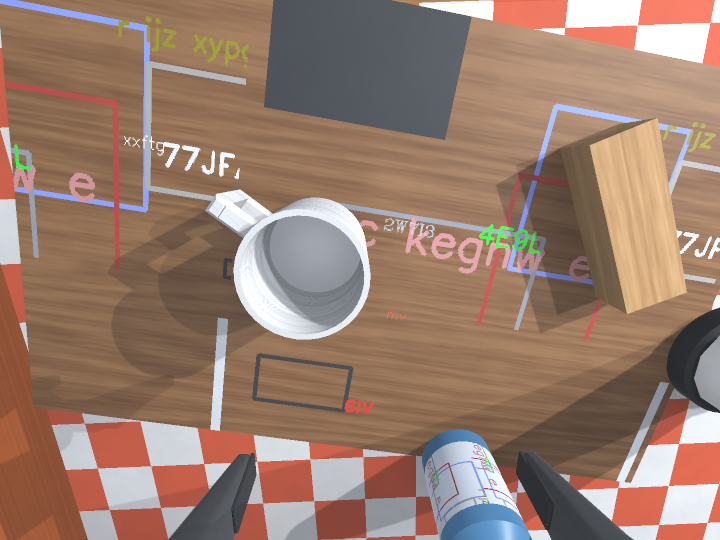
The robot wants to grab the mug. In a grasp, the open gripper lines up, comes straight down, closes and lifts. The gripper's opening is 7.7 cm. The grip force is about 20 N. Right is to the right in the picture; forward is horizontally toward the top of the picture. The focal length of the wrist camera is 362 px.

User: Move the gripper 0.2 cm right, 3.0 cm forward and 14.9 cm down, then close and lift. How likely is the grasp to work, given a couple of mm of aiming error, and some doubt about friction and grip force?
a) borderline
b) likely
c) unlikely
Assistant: b
